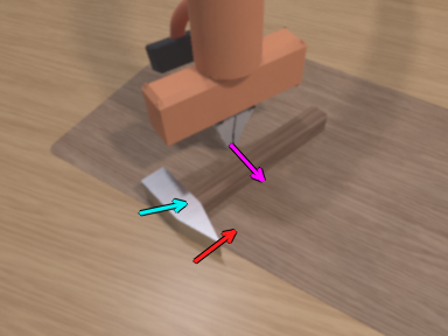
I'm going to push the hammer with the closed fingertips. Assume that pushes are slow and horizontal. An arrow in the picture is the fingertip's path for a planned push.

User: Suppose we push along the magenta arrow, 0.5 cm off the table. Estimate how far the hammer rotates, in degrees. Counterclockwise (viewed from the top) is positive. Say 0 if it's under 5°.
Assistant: -24
